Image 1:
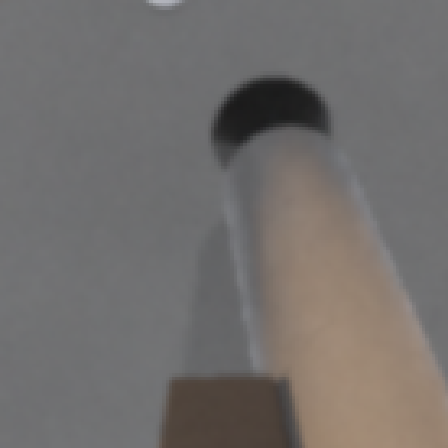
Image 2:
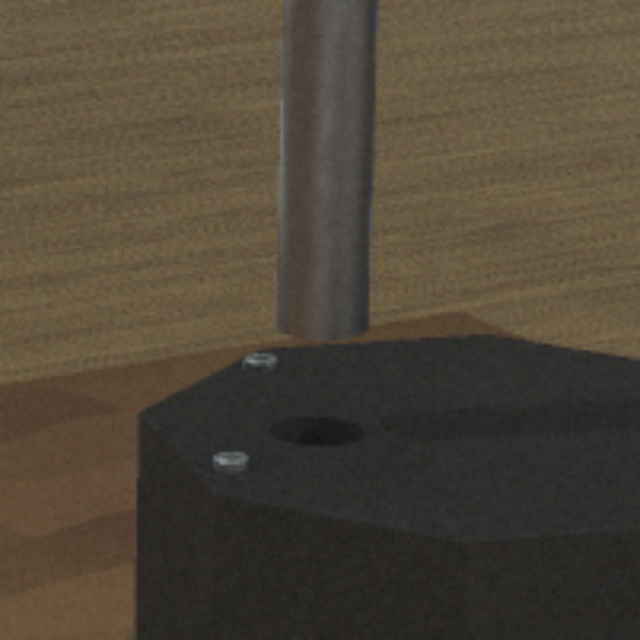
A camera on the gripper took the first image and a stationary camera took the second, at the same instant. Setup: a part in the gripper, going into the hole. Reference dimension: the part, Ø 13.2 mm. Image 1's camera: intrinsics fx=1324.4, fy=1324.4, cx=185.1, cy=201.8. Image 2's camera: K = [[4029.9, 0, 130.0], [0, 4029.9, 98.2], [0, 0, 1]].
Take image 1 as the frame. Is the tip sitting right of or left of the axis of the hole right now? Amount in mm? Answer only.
0 mm
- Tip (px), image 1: (288, 188)
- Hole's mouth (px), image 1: (272, 134)
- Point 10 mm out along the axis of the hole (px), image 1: (282, 167)
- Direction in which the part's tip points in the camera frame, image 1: [-0.04, -0.39, 0.92]
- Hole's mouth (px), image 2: (317, 431)
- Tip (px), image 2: (321, 327)
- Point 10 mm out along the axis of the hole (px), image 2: (319, 363)
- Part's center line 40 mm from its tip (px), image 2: (329, 49)
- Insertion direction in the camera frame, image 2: [-0.02, 0.97, 0.22]
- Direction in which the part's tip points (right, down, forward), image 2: [-0.02, 0.97, 0.22]
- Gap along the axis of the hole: 15 mm
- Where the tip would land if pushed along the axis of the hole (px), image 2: (318, 431)
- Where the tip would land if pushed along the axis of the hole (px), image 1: (272, 136)
